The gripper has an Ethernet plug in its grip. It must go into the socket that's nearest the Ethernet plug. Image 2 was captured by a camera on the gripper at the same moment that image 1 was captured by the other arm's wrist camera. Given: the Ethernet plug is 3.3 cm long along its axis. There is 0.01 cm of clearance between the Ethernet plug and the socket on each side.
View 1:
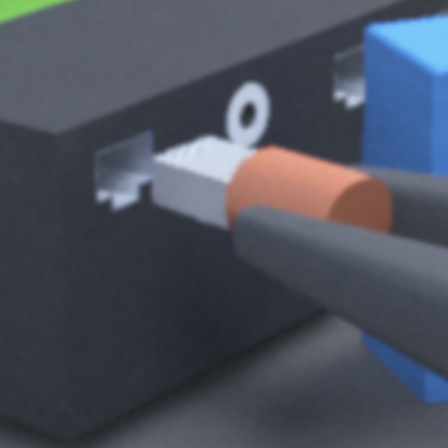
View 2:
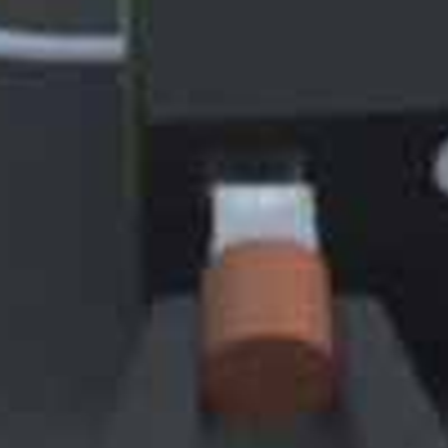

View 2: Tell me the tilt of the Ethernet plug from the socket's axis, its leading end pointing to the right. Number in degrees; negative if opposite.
+6
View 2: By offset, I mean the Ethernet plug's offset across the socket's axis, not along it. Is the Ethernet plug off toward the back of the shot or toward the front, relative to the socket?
Toward the front
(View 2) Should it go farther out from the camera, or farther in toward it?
Farther out from the camera, 2.0 mm.
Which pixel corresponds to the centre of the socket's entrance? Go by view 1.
[124, 166]
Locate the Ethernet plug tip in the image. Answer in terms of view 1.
[180, 168]
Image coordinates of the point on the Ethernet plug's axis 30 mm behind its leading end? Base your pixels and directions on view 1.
[339, 218]
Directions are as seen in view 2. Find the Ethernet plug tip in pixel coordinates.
[262, 208]
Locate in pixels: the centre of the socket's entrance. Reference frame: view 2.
[254, 176]
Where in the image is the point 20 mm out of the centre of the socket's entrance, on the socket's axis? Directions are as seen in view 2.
[274, 262]
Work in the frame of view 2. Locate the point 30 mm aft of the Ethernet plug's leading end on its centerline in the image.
[268, 360]
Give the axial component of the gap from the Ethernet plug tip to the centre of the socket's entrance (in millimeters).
10.9 mm
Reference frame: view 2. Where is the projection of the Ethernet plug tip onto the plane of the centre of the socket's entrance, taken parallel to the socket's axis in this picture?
[252, 163]
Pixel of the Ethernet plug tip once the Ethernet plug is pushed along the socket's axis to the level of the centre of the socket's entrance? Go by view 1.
[122, 154]
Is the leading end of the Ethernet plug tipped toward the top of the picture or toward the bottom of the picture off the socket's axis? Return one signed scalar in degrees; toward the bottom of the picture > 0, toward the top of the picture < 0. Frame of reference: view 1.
-3
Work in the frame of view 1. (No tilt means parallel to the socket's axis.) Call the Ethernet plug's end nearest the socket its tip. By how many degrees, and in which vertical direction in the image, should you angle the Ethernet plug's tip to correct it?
3° down
